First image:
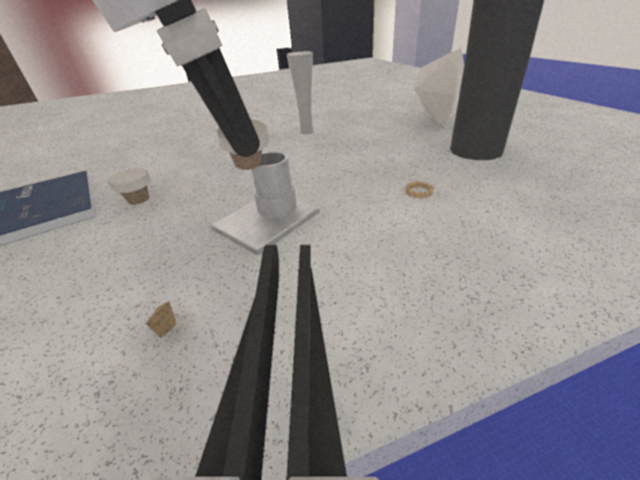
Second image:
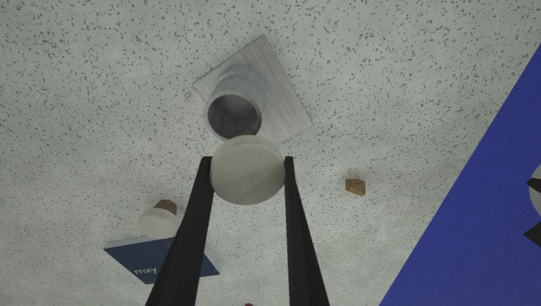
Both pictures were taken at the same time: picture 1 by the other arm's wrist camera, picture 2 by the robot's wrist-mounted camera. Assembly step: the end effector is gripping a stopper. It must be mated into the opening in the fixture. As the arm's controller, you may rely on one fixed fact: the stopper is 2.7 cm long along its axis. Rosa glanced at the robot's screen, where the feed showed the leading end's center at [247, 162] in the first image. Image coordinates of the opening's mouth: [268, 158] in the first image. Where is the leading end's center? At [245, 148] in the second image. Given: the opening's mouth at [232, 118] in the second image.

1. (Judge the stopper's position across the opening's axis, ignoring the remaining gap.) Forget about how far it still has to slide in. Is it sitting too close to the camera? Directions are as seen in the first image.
Yes
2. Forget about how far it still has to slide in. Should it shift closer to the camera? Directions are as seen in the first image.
No
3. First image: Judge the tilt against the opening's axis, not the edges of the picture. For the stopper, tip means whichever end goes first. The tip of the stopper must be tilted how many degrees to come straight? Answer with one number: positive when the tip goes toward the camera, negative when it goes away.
+9.4°
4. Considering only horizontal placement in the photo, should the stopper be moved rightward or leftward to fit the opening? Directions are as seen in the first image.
It should be moved rightward.
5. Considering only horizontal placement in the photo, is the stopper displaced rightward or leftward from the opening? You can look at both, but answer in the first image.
It's displaced leftward.
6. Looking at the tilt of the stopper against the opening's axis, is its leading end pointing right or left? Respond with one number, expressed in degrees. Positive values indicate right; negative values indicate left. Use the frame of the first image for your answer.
-3.6
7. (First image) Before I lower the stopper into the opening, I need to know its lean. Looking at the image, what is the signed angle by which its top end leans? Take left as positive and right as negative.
-3.6°
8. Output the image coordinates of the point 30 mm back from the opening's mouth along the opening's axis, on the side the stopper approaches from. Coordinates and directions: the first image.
[262, 119]
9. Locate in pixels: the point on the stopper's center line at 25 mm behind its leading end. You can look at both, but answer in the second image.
[249, 175]
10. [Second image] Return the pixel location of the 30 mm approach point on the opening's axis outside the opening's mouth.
[222, 150]
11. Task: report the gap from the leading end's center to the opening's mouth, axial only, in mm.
2.0 mm
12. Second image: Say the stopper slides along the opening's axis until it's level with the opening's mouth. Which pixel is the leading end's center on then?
[245, 146]
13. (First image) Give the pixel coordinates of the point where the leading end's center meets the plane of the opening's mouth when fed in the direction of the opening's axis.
[248, 165]
